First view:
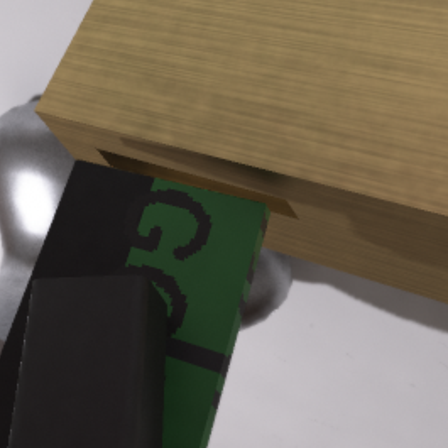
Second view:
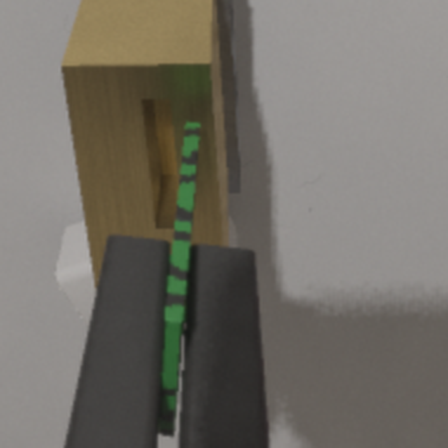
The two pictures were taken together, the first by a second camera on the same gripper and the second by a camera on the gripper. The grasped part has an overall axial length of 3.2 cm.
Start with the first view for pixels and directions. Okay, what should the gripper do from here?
Tilt the grasped part's back end 5 degrees left, pivoting on its leading end. Roll it 7 degrees counterclockwise, as seen from its back end. Move the grasped part 2.3 mm right and 3.7 mm away from the camera. Then slide it straight in.
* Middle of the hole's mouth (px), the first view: [191, 181]
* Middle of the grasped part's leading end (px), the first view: [169, 183]
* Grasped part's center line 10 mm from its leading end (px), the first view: [141, 267]
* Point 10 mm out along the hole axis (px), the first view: [158, 259]
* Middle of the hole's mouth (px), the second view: [162, 166]
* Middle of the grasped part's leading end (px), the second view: [189, 178]
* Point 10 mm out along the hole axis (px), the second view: [158, 213]
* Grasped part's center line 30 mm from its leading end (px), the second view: [171, 366]
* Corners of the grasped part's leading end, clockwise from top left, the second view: [186, 120], [200, 122], [192, 231], [179, 230]
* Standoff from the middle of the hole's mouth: 2.6 mm
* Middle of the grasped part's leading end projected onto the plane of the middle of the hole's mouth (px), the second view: [190, 166]
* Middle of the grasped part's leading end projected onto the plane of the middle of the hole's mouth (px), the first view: [178, 163]
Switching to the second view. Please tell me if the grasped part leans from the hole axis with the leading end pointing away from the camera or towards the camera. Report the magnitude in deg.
Towards, 5 degrees
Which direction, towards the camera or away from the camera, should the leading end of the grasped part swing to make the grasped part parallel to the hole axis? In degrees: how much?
Away, 5 degrees
